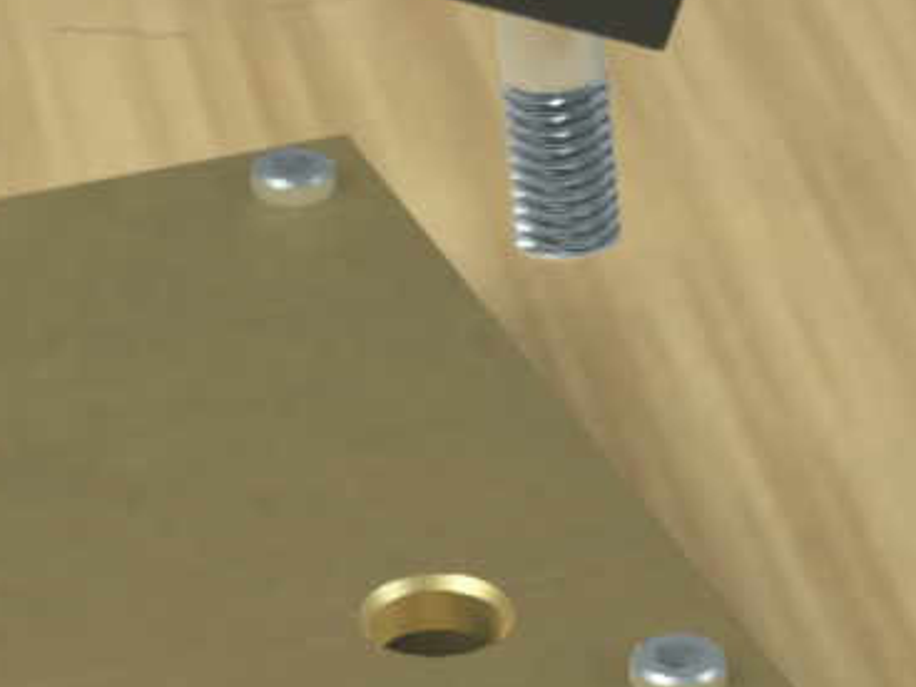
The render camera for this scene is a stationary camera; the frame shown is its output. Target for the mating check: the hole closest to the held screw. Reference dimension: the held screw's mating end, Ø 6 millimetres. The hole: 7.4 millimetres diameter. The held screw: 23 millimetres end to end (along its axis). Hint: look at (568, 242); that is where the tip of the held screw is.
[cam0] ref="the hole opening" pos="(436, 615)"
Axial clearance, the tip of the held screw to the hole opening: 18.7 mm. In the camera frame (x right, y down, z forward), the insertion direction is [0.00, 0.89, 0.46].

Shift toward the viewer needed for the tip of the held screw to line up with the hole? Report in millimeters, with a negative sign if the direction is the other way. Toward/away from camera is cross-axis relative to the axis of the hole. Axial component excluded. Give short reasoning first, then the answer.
Lower end at (568, 242), hole at (436, 615)
Gap along the axis ≈ 18.7 mm
Pushed straight in, it lands at (570, 533)
Its miss has a component of 79.9 px away from the viewer
Scale that way ≈ 9.37 px/mm
Offset = 79.9 / 9.37 = 8.5 mm
Answer: 8.5
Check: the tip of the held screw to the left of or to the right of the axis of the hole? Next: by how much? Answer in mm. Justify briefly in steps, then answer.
Lower end at (568, 242), hole at (436, 615)
Gap along the axis ≈ 18.7 mm
Pushed straight in, it lands at (570, 533)
Its miss has a component of 134.3 px to the right
Scale that way ≈ 17.93 px/mm
Offset = 134.3 / 17.93 = 7.5 mm
Answer: Right, 7.5 mm
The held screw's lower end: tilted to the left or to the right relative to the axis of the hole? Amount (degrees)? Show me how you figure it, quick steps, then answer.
Lower end at (568, 242)
10 mm back along its center line: (554, 73)
If it were straight, that would be at (568, 80)
The difference has a component of 13.5 px to the left
At about 18.39 px/mm, that's 13.5 / 18.39 = 0.7 mm
Its top leans asin(0.7 / 10) = 4° that way, so its lower end points to the right
Answer: Right, 4°
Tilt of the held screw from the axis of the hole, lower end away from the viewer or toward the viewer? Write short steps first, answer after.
Lower end at (568, 242)
10 mm back along its center line: (554, 73)
If it were straight, that would be at (568, 80)
The difference has a component of 8.0 px away from the viewer
At about 8.33 px/mm, that's 8.0 / 8.33 = 1.0 mm
Its top leans asin(1.0 / 10) = 6° that way, so its lower end points toward the viewer
Answer: Toward
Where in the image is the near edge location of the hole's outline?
(436, 650)
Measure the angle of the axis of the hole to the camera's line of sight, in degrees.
58°
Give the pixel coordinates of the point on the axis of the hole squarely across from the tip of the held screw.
(432, 319)
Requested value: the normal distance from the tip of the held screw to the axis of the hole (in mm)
11.3 mm
